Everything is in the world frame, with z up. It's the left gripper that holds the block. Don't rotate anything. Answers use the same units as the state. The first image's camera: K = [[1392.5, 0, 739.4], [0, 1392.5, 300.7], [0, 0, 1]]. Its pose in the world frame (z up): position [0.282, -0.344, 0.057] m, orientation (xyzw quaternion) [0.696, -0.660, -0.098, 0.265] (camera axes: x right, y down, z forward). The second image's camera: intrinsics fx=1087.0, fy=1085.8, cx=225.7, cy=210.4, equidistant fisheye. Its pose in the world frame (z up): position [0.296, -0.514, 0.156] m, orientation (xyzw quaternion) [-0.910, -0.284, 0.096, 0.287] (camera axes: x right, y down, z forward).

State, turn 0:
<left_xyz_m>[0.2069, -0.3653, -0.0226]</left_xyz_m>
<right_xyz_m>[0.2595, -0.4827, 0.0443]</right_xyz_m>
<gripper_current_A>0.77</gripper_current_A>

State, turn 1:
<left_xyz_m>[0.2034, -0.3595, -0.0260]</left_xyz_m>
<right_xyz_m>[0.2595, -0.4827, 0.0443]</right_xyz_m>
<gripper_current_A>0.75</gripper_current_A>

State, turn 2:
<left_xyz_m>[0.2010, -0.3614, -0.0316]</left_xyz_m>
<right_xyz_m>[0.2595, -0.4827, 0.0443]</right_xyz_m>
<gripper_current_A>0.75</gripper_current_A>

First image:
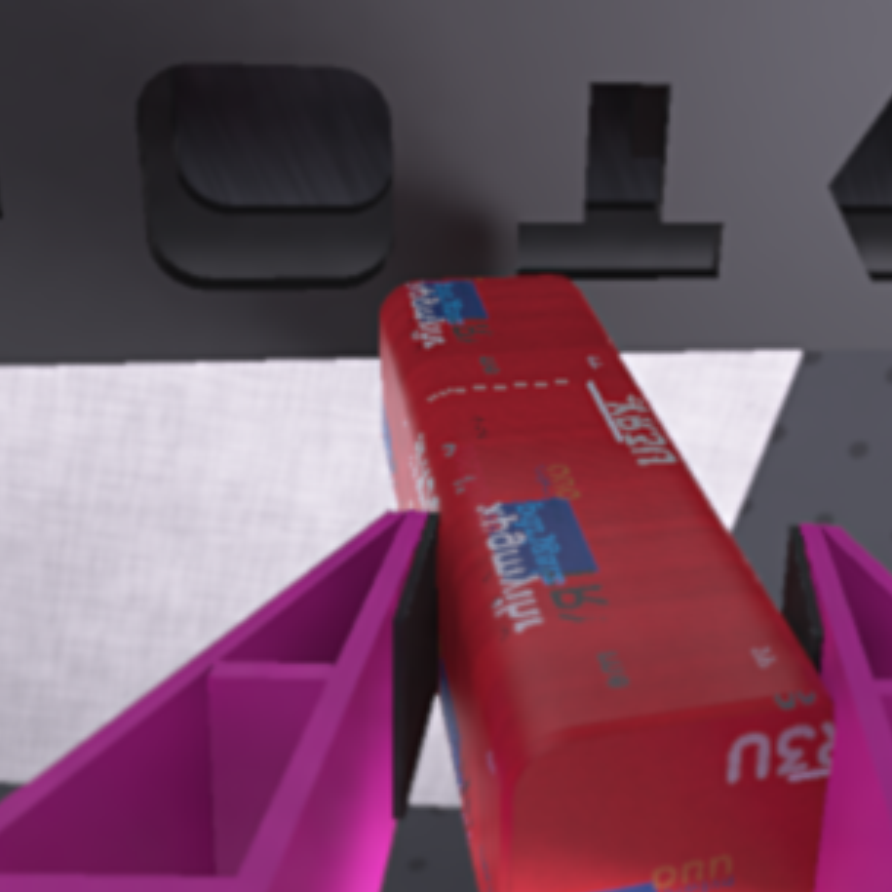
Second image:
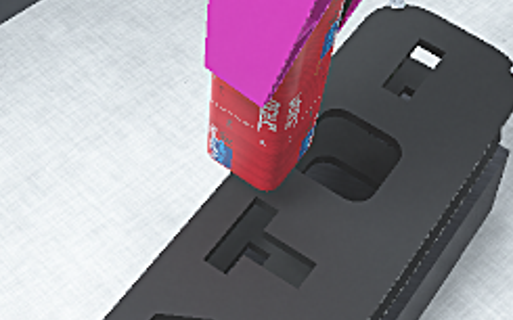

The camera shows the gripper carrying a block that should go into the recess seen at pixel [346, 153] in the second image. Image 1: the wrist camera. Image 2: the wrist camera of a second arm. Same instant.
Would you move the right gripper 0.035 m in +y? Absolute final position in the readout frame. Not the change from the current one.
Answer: [0.2595, -0.4477, 0.0443]
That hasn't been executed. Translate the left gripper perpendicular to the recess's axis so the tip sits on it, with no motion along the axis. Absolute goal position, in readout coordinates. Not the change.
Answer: [0.2183, -0.3370, -0.0332]
